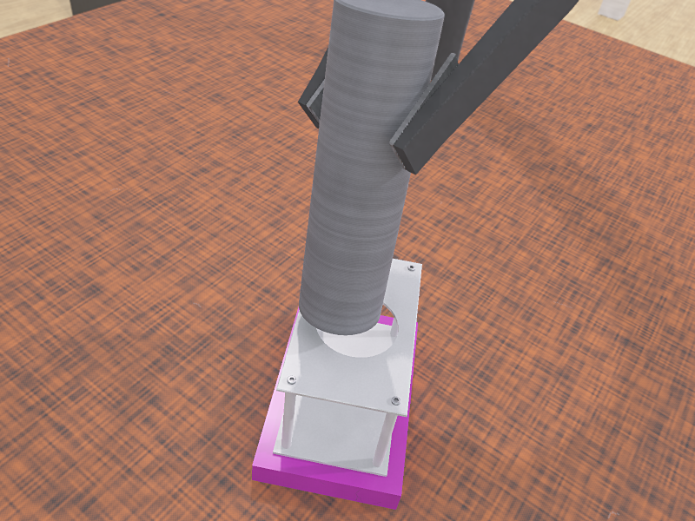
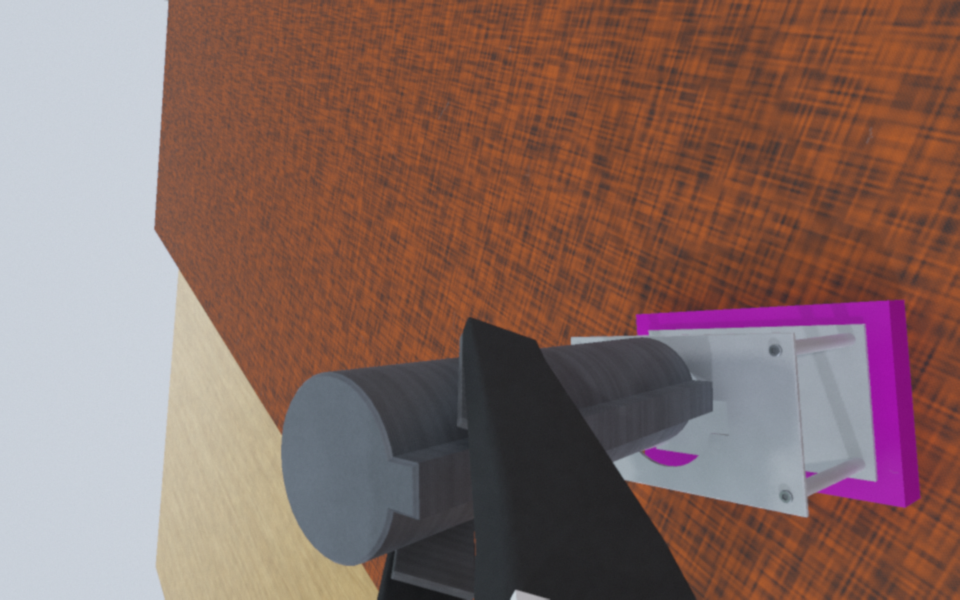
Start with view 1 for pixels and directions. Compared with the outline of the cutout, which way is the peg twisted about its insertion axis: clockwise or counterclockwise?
It's twisted clockwise.

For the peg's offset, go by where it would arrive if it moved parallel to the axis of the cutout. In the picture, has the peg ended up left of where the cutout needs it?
Yes

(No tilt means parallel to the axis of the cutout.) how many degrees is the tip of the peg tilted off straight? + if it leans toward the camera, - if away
+10°

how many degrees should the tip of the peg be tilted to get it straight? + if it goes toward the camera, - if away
-10°
